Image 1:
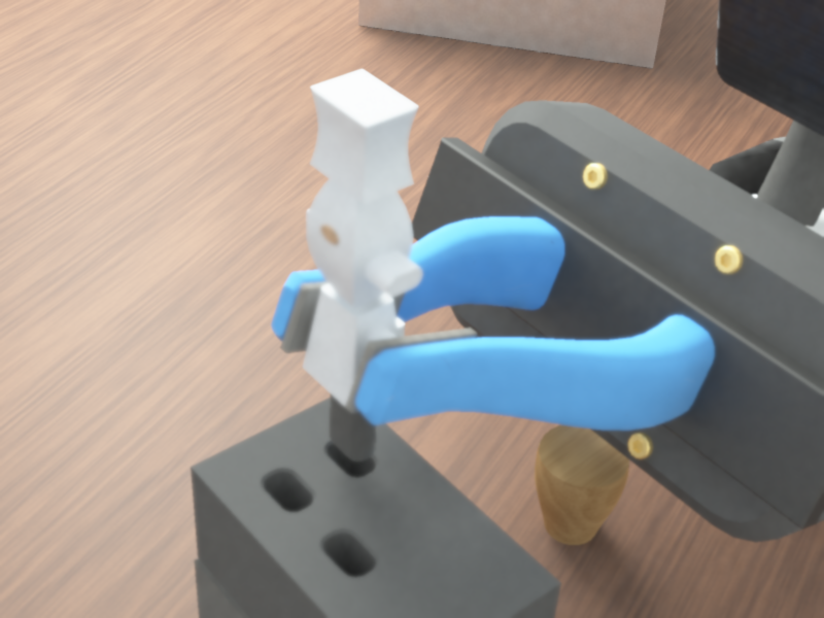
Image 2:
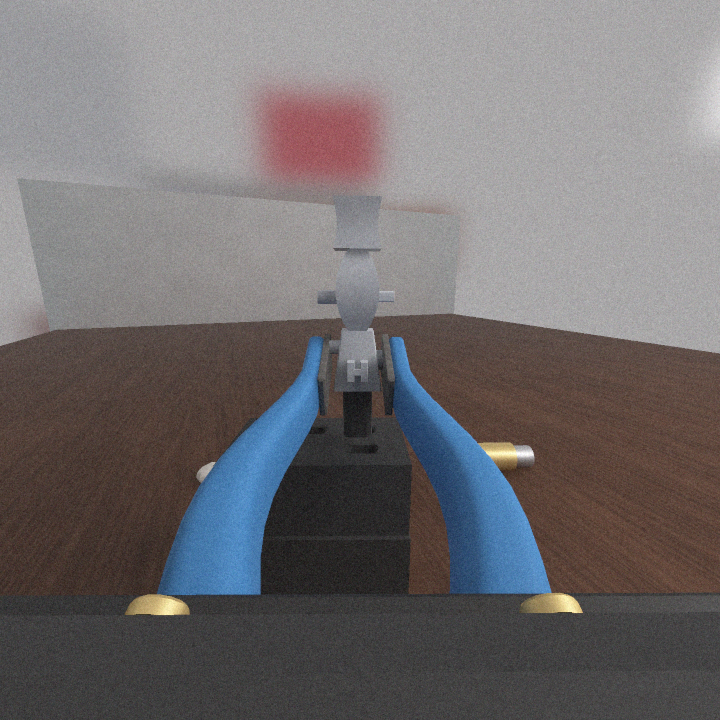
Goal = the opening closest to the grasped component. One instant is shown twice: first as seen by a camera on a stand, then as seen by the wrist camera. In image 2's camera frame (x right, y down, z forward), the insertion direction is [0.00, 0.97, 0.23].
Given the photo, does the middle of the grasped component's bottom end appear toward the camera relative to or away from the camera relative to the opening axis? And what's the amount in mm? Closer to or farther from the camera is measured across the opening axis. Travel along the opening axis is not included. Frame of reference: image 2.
away, 1 mm

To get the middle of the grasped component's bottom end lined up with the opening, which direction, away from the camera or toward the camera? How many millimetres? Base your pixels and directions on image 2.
toward, 1 mm

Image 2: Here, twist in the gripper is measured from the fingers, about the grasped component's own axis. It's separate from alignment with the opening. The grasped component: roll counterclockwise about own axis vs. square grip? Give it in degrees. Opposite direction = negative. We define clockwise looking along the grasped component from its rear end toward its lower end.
0
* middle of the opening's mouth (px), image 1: [351, 456]
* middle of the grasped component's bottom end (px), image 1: [352, 444]
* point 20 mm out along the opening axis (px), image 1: [354, 370]
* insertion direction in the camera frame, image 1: [-0.05, 0.77, 0.63]
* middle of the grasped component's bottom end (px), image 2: [357, 433]
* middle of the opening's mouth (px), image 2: [361, 448]
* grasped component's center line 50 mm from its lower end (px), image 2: [357, 267]
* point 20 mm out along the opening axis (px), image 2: [361, 386]
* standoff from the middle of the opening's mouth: 4 mm
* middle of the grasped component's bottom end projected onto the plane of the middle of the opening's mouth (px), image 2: [357, 446]
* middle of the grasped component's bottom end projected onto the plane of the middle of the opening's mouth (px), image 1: [351, 462]

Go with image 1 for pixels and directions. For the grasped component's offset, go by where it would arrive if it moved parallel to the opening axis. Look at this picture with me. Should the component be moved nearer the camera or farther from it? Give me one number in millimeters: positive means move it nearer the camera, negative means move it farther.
-1 mm
